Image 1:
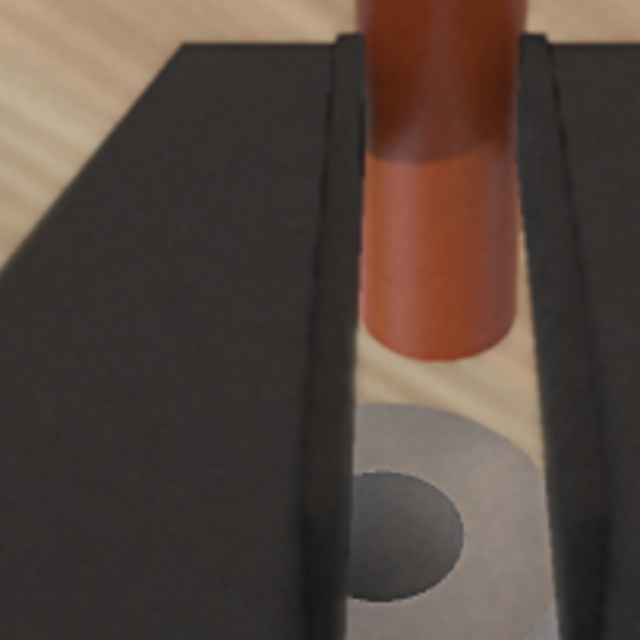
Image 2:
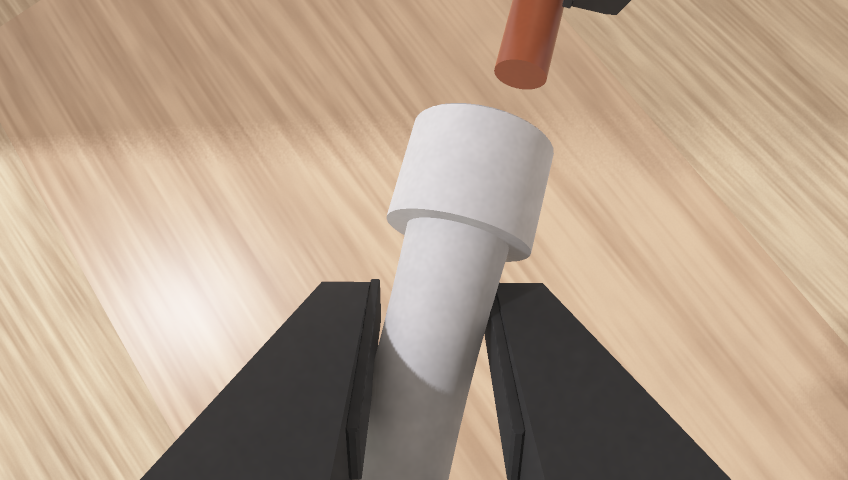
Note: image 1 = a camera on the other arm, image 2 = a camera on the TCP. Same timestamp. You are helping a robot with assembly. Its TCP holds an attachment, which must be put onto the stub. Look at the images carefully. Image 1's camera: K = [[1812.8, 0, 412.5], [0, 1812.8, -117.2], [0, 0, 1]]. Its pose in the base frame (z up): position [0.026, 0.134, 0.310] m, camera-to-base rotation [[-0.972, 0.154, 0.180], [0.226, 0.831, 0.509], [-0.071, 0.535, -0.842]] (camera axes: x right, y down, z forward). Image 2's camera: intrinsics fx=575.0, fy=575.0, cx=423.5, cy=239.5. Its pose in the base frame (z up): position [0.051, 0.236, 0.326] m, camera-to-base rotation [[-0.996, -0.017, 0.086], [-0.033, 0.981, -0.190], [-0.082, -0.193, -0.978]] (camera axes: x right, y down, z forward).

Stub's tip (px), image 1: (438, 306)
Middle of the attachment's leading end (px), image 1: (381, 534)
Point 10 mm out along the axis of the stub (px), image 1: (437, 454)
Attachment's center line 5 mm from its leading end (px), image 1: (382, 603)
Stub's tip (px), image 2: (520, 75)
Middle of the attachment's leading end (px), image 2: (483, 139)
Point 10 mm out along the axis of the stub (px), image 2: (504, 136)
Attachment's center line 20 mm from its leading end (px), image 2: (446, 278)
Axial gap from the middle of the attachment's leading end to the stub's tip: 13 mm
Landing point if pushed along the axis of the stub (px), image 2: (504, 59)
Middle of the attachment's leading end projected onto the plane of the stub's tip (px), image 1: (379, 348)
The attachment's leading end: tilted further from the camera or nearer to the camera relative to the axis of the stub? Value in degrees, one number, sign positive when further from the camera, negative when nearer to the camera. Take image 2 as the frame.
1
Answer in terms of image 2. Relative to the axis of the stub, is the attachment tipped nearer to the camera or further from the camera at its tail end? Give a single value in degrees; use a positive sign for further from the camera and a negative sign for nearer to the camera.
-1
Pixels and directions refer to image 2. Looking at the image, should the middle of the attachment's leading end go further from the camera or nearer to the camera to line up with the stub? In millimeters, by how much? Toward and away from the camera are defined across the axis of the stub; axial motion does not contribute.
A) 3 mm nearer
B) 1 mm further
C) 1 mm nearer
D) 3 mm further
D
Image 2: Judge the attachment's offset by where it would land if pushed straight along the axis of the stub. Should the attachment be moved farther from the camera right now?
Yes
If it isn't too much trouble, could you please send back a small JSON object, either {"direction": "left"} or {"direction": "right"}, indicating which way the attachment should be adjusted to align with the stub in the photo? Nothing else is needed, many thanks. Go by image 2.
{"direction": "right"}
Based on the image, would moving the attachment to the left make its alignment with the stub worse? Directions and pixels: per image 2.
Yes
